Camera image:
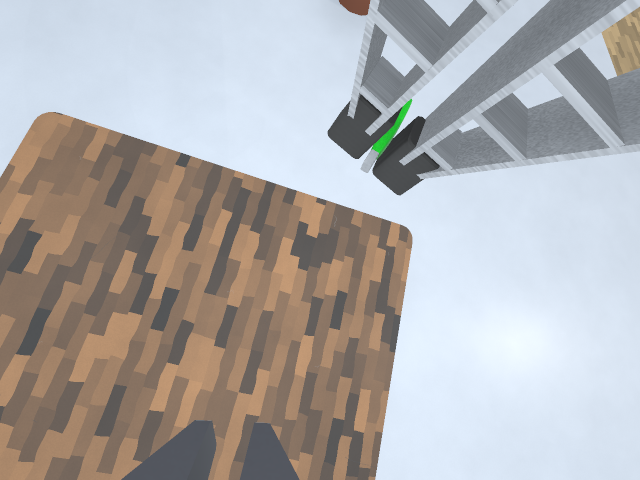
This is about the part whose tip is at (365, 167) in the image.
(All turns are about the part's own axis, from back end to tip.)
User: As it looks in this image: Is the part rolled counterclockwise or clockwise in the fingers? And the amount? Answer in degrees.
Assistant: Counterclockwise, 18°
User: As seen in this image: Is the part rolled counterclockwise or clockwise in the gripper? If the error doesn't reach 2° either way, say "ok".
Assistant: Counterclockwise
